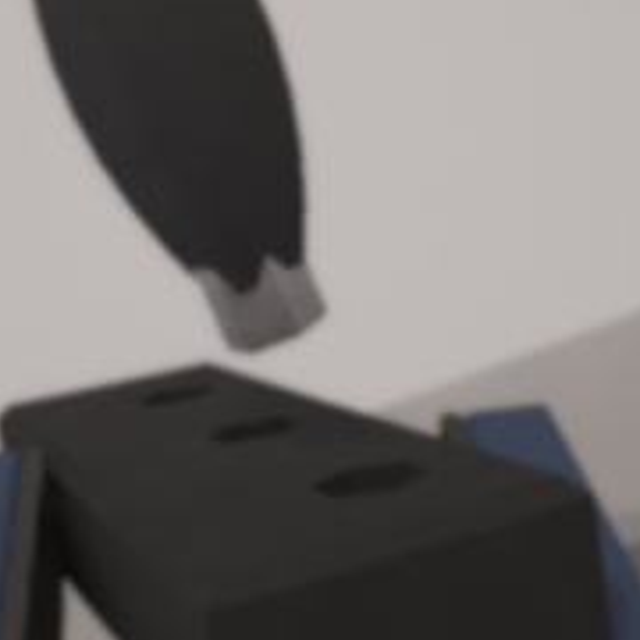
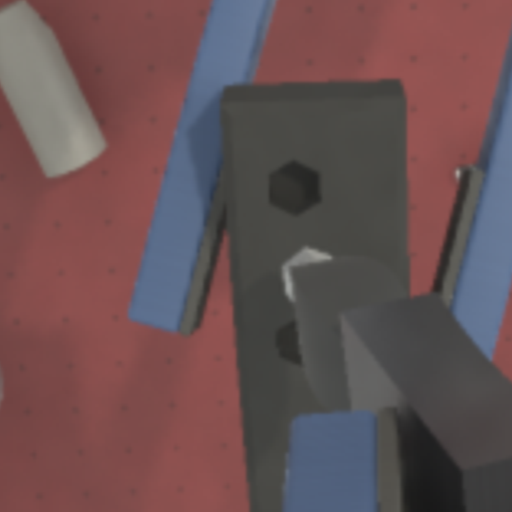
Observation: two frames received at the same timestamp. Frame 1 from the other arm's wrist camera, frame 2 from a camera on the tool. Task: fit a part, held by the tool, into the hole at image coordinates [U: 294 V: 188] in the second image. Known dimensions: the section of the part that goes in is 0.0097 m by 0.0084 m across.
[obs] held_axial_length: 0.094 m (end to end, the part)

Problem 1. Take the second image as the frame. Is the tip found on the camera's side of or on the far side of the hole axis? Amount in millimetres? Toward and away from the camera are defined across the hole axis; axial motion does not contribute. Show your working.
The second image: tip at (308, 273), hole at (294, 188)
The first image: tip at (278, 333), hole at (369, 479)
Let g be the gap along the axis, d the offset away from the second image's camera, and s the offset to the right in the second image
s ≈ 2.4 mm
In the second image it looks 14.3 mm out along the axis: 0.3 g + 0.95 d - 0.02 s = 14.3
In the first image it looks 14.3 mm out along the axis: 0.97 g + 0.24 d - 0.08 s = 14.3
Solving: g = 12.2 mm, d = 11.3 mm
=> far side, 11.3 mm

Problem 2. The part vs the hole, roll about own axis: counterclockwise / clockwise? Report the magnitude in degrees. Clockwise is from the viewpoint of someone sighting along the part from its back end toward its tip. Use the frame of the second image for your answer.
counterclockwise, 4 deg

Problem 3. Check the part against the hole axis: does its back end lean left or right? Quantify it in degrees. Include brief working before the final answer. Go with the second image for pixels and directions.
Tip at (308, 273)
50 mm back along its center line: (399, 395)
If it were straight, that would be at (309, 408)
The difference has a component of 90.3 px right
At about 7.48 px/mm, that's 90.3 / 7.48 = 12.1 mm
Its back end leans asin(12.1 / 50) = 14° that way, so its tip points left
=> right, 14 deg

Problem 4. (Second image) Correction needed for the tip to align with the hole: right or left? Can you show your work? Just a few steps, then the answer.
Tip at (308, 273), hole at (294, 188)
Gap along the axis ≈ 12.2 mm
Pushed straight in, it lands at (307, 248)
Its miss has a component of 13.9 px right
Scale that way ≈ 5.67 px/mm
Offset = 13.9 / 5.67 = 2.5 mm
=> left

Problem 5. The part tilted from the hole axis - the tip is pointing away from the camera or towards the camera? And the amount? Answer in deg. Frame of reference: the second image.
away, 2 deg

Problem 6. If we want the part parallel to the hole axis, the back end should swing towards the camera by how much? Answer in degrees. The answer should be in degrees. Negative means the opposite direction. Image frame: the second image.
-2
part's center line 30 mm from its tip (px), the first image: (147, 24)
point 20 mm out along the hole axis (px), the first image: (330, 247)
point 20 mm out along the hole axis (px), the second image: (293, 225)
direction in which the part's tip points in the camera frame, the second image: [-0.37, -0.22, 0.90]
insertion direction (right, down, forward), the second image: [-0.14, -0.24, 0.96]
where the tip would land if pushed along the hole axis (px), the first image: (301, 462)

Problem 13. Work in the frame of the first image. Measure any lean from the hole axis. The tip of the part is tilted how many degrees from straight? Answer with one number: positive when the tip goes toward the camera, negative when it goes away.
-6°
